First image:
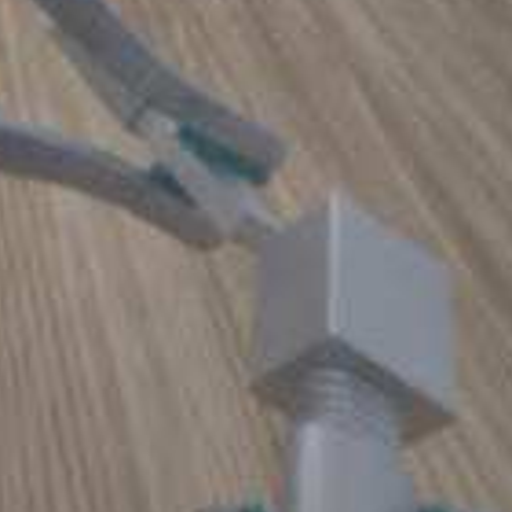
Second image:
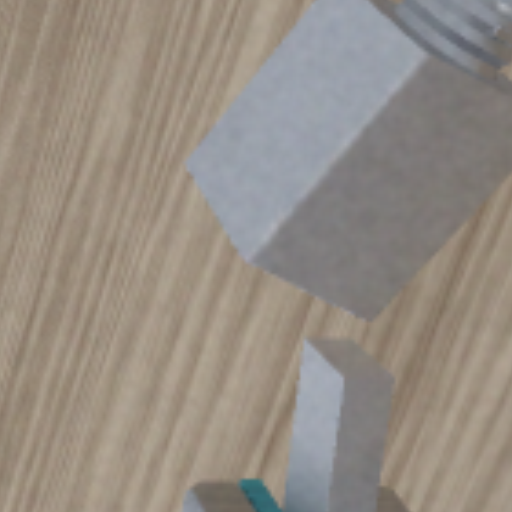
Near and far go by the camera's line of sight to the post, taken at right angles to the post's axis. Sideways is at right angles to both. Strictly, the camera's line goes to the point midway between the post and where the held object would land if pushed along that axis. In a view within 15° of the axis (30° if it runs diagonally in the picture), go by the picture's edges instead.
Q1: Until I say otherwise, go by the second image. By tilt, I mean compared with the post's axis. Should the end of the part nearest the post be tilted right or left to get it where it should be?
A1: right

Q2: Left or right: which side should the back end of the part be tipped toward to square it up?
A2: Left

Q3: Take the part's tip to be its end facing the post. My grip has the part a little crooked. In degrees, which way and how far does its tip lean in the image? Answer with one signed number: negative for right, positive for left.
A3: 29.3°

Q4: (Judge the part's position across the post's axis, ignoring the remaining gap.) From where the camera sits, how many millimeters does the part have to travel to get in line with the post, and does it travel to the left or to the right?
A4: 8 mm, to the right

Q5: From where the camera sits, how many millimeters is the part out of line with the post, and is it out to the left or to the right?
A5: 8 mm, to the left

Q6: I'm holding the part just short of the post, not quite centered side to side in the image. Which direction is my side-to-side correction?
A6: Rightward.

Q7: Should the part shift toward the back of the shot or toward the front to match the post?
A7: Toward the front

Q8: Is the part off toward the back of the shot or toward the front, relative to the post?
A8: Toward the back

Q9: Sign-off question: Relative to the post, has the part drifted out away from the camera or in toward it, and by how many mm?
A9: Out away from the camera, 3 mm
